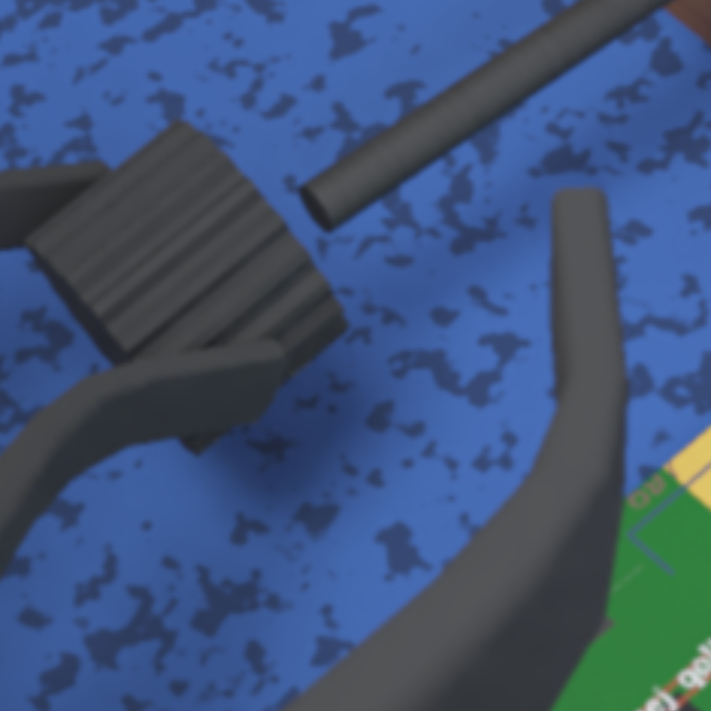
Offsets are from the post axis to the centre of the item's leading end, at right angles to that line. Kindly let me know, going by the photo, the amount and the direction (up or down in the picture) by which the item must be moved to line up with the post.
Down, 1.7 mm
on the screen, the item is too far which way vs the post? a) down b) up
b
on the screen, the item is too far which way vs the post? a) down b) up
b
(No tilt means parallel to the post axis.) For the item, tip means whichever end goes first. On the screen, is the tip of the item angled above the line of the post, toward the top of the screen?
Yes
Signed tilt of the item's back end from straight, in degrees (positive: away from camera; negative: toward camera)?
+8°
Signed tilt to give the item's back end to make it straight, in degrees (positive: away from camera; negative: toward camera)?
-8°
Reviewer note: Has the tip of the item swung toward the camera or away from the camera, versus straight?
The tip has swung 8° toward the camera.
